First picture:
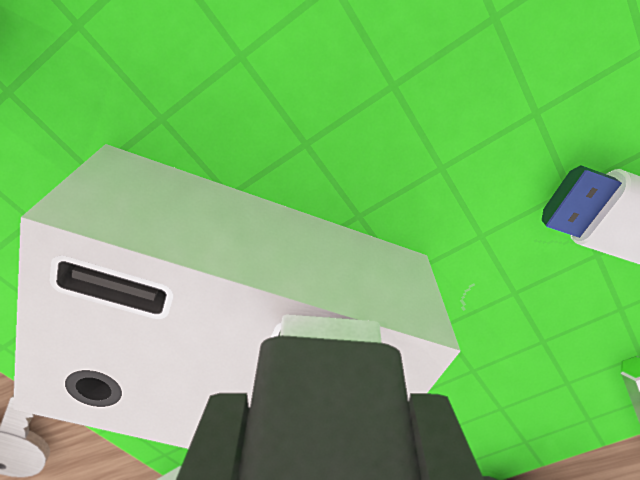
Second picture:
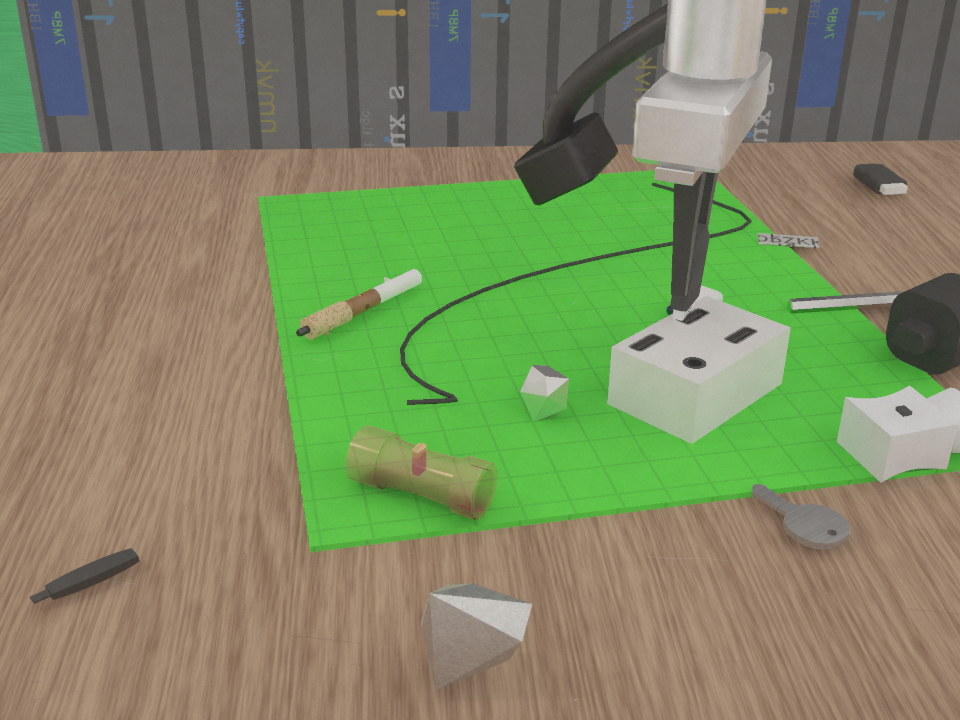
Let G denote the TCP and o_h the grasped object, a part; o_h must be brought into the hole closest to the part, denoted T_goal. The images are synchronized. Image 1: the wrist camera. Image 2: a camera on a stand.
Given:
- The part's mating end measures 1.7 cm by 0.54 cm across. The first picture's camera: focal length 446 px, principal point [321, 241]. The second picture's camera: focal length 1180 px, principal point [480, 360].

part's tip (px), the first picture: [330, 327]
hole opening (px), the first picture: [322, 348]
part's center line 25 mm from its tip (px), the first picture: [329, 469]
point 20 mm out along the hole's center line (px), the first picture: [323, 449]
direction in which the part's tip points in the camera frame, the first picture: [0.02, -0.59, 0.81]
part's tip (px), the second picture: [682, 312]
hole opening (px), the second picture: [693, 316]
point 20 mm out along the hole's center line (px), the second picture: [697, 279]
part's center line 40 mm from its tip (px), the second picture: [695, 238]
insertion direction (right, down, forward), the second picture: [-0.01, 0.87, 0.49]
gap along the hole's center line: 0.4 mm
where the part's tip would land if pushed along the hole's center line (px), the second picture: [682, 313]
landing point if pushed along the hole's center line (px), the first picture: [330, 326]
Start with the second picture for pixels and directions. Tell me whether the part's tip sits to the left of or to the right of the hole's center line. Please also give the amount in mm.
left, 5.3 mm
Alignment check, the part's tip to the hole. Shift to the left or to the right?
right
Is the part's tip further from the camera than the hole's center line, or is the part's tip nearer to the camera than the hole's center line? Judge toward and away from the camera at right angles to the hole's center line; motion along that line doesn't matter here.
further
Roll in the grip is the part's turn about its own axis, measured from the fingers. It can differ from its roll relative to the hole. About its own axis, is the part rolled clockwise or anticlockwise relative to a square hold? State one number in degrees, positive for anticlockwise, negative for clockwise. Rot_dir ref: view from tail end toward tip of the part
-5
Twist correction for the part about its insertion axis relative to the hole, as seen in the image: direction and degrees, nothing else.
clockwise 17°
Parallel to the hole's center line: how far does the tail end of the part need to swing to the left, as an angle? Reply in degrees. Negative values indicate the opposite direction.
3
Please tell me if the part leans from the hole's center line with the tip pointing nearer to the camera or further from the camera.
further
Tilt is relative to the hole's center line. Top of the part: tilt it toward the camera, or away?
Away
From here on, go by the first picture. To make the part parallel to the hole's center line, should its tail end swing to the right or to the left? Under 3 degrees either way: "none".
none
